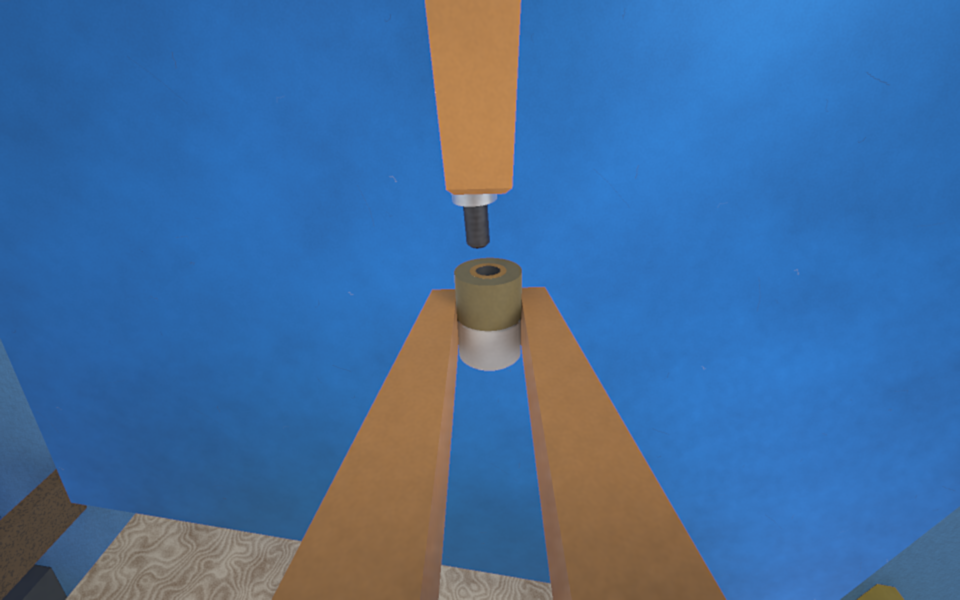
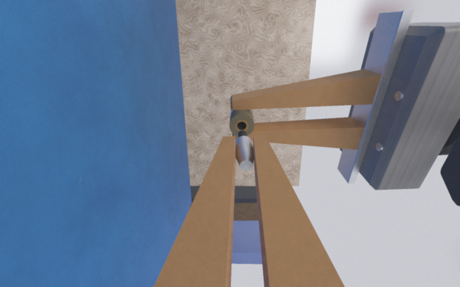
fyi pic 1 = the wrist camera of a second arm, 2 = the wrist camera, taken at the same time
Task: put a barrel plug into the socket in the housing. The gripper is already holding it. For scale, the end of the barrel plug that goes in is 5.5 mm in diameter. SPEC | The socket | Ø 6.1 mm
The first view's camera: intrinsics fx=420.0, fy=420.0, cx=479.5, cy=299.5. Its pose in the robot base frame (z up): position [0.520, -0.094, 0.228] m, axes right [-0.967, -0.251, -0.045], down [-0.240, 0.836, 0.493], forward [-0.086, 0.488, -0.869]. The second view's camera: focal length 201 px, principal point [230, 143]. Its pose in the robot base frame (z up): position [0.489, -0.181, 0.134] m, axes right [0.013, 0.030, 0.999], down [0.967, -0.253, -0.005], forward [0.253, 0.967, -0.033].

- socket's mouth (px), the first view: [488, 270]
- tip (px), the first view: [478, 245]
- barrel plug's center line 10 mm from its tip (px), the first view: [475, 203]
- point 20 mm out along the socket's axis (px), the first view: [486, 186]
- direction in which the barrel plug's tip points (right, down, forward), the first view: [0.07, 0.85, 0.52]
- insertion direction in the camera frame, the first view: [0.03, 0.88, 0.47]
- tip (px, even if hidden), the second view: [242, 133]
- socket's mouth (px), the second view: [241, 125]
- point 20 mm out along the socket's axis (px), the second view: [241, 141]
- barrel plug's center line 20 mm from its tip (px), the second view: [244, 152]
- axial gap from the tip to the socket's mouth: 7 mm
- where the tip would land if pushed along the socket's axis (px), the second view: [242, 128]
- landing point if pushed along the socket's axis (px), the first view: [479, 271]

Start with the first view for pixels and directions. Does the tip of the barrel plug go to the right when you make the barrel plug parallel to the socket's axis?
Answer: no

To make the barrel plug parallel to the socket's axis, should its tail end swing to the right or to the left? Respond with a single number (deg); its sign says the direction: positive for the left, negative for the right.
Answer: -3

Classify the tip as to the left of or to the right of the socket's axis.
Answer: left

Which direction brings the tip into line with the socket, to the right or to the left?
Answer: right

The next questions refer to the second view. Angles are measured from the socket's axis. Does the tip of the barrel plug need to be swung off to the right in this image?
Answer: Yes.

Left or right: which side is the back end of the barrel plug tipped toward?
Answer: Right
